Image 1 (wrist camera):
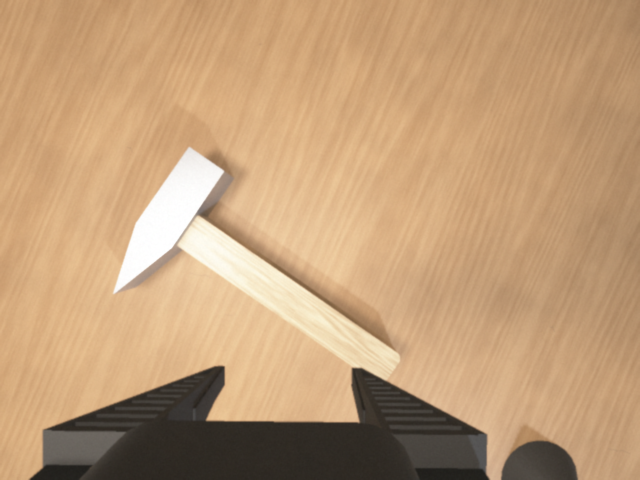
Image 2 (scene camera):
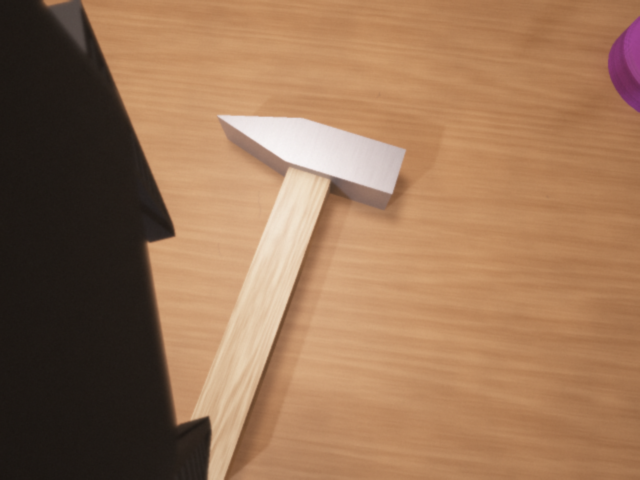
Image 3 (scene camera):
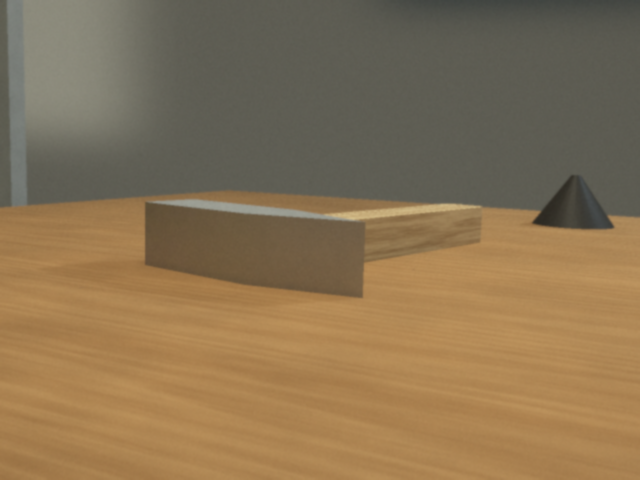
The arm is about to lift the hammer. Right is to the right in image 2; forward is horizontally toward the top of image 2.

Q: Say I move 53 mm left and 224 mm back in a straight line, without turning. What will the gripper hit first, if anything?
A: Nothing
